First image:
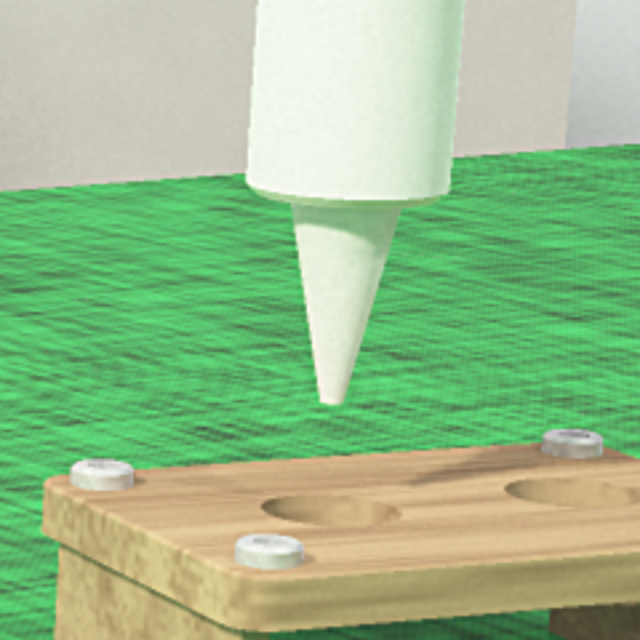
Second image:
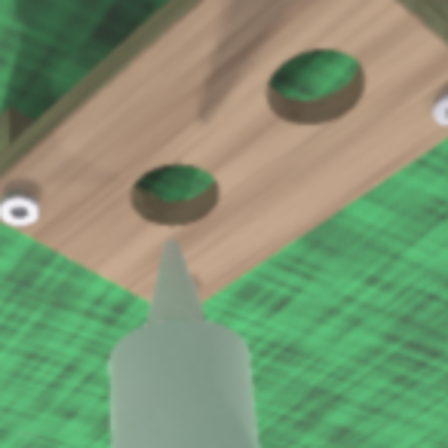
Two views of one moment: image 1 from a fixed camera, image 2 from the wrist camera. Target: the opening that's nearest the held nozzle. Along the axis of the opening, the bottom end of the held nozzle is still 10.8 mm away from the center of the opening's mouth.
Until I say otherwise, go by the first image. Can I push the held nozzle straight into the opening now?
Not yet. Shift the held nozzle 1.3 mm towards the camera. Then guide it straight in.
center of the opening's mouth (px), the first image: (331, 510)
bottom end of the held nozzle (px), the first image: (331, 401)
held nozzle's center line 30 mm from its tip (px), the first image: (353, 98)
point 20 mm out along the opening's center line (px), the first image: (345, 312)
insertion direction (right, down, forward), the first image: [-0.02, 0.95, 0.30]
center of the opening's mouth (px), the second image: (174, 195)
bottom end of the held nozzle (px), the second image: (171, 244)
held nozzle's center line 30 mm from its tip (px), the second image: (182, 411)
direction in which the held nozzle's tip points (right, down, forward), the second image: [-0.03, -0.85, 0.53]
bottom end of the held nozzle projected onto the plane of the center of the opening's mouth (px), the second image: (168, 191)
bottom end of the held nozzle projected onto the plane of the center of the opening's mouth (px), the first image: (324, 507)
